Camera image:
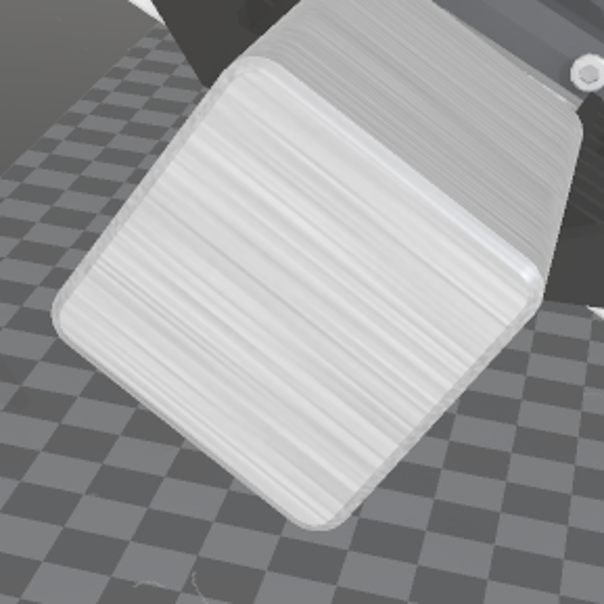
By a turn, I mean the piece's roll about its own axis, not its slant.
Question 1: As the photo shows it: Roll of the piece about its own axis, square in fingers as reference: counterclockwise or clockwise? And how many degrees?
4° clockwise
